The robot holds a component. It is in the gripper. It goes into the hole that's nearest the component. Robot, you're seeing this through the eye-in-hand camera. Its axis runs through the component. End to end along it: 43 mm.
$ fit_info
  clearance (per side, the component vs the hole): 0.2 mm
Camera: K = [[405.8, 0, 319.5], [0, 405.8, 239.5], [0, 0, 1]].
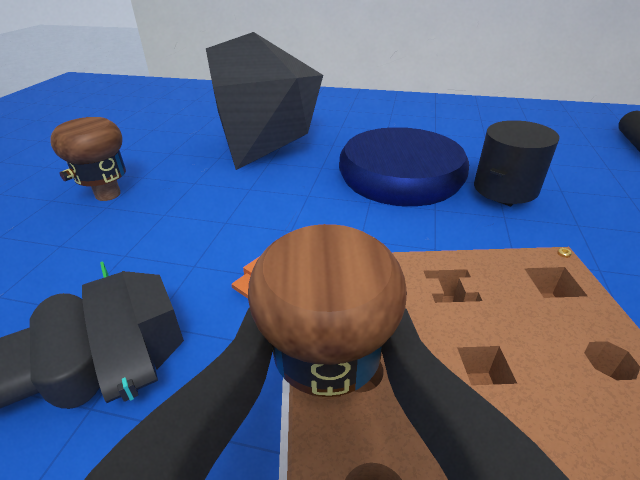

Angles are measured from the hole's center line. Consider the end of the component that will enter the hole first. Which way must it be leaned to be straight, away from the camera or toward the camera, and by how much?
Toward the camera, 2°

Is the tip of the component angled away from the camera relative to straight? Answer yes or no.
yes

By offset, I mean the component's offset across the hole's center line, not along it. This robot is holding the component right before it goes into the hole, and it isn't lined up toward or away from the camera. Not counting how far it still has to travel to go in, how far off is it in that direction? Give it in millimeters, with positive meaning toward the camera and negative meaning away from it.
+5 mm

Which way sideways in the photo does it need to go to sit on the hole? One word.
right

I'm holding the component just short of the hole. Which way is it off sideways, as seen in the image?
Left.

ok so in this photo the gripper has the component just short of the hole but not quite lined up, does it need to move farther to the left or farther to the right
farther to the right
